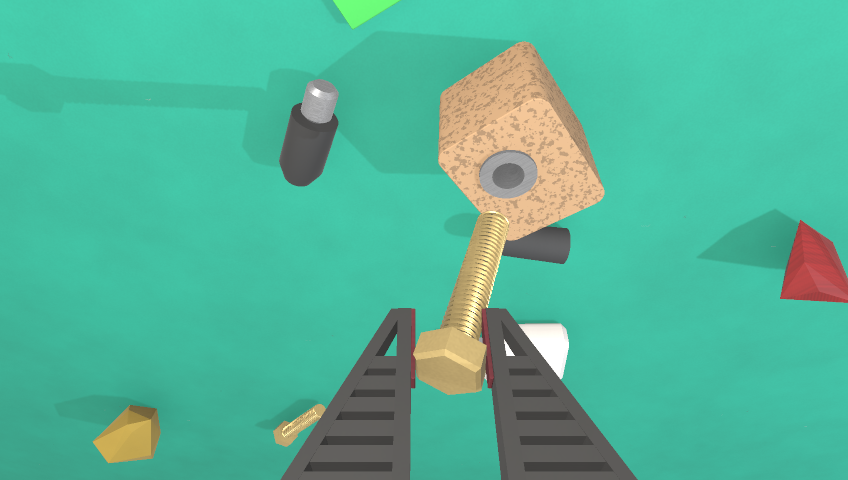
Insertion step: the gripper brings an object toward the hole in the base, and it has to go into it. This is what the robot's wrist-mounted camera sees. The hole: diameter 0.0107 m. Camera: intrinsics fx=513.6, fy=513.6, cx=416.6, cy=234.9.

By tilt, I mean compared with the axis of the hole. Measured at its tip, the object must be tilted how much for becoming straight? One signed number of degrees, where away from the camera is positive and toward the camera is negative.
-4°
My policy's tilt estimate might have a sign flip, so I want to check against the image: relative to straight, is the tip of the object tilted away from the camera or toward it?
The tip is tilted away from the camera.
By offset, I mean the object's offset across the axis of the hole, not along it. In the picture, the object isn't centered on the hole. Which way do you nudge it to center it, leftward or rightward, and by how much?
Rightward, 6 mm
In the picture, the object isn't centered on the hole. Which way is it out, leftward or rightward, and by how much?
Leftward, 6 mm
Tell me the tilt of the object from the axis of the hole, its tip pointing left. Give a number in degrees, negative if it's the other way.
-14
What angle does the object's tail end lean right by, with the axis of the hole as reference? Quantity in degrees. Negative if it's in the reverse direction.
-14
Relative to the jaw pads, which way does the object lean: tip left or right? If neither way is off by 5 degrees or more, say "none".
Right
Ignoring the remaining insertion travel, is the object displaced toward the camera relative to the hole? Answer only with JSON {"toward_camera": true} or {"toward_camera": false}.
{"toward_camera": true}
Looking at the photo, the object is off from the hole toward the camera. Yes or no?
Yes
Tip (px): (493, 222)
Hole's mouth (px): (508, 176)
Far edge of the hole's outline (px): (509, 188)
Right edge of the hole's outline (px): (524, 174)
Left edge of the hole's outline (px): (492, 178)
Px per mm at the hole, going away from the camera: 2.4
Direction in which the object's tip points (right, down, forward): [0.30, -0.65, 0.70]
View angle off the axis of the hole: 38 degrees
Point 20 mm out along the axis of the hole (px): (513, 216)
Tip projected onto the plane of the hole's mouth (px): (489, 174)
